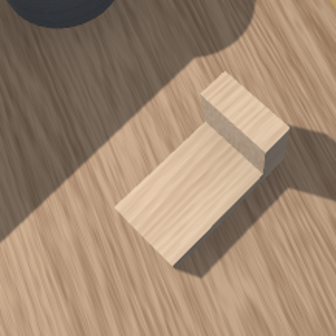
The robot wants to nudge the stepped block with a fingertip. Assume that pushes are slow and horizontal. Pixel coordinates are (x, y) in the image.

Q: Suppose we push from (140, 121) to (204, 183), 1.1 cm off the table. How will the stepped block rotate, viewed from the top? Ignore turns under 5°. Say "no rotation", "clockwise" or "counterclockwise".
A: counterclockwise
